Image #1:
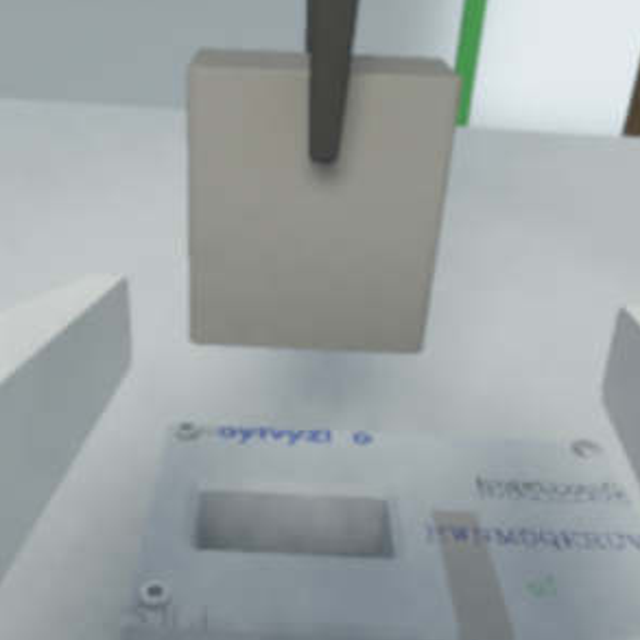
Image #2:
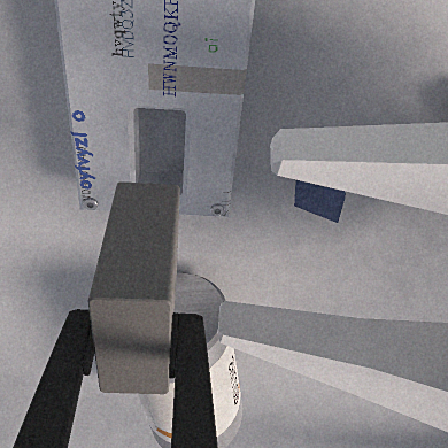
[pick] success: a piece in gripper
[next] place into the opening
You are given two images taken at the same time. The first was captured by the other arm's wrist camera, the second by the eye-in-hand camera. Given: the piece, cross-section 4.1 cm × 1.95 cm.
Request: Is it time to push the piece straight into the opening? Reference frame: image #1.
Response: Yes. It's lined up and straight, so guide it straight in.
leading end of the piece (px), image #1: [304, 326]
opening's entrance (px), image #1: [293, 515]
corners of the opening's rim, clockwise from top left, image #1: [199, 482], [386, 490], [397, 552], [189, 543]
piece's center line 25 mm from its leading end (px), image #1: [313, 192]
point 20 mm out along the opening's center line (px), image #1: [298, 436]
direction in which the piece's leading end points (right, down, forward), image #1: [-0.04, 0.87, 0.50]
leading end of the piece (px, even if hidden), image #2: [149, 231]
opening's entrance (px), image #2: [159, 157]
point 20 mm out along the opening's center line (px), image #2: [155, 187]
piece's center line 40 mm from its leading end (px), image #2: [134, 332]
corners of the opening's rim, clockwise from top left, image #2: [132, 110], [186, 113], [182, 198], [135, 196]
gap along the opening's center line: 44 mm
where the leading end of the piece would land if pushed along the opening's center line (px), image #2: [158, 157]
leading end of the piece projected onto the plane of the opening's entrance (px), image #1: [292, 515]
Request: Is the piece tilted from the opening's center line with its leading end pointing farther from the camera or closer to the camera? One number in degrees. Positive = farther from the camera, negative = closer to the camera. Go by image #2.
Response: 0
